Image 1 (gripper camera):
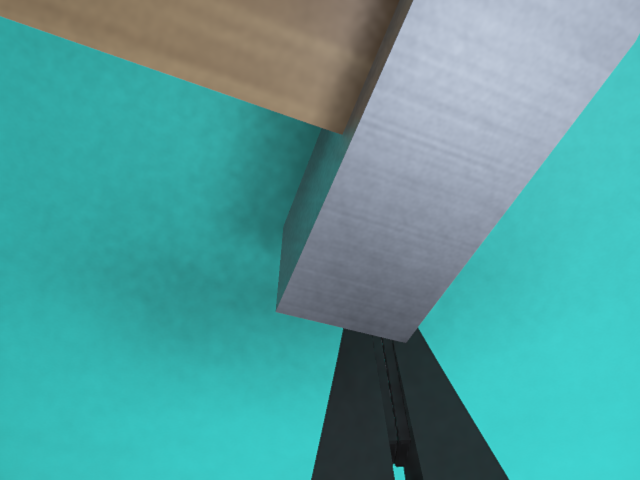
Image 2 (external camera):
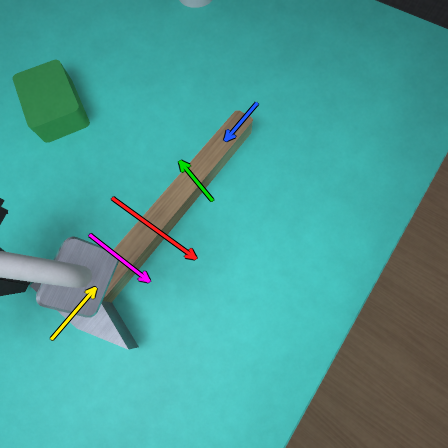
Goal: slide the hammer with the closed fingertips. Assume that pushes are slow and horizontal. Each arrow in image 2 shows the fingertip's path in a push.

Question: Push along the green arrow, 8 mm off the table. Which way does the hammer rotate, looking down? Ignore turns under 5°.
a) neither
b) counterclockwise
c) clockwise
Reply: b

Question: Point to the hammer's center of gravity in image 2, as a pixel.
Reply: (96, 287)
